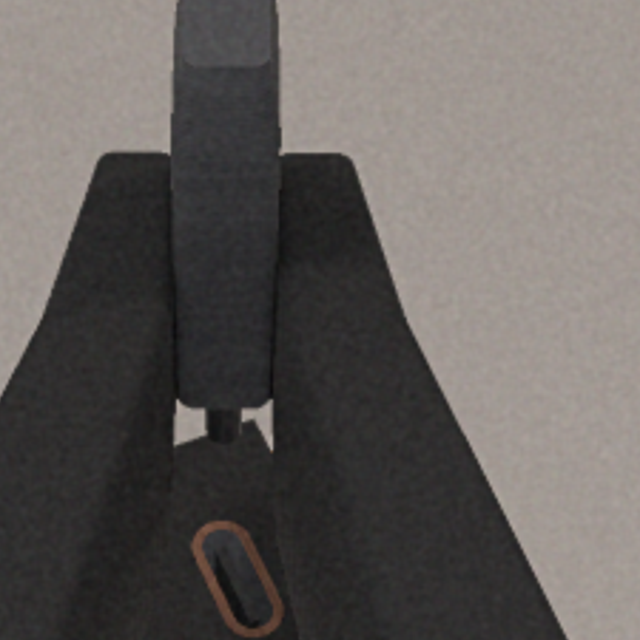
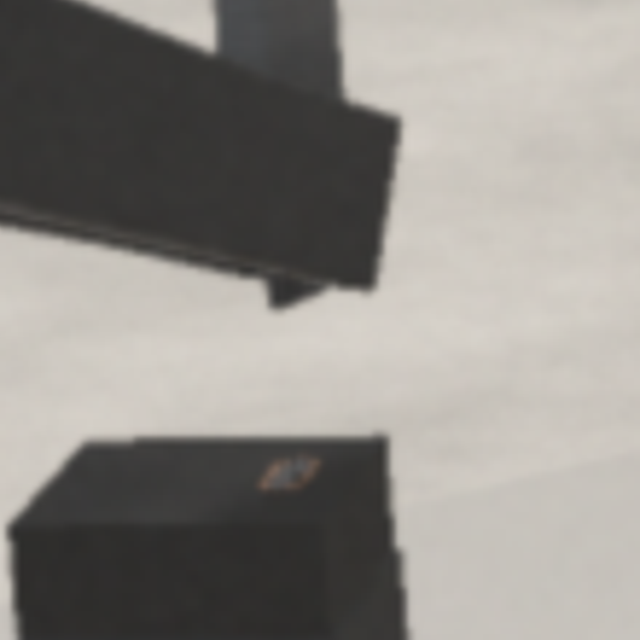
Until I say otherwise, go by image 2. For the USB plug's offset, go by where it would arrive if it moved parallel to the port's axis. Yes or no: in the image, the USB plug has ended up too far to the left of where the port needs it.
No
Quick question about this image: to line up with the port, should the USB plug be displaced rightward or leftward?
It should be displaced leftward.
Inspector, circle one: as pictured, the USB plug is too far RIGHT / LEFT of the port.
Right
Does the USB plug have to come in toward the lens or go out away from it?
in
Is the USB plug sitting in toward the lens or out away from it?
out
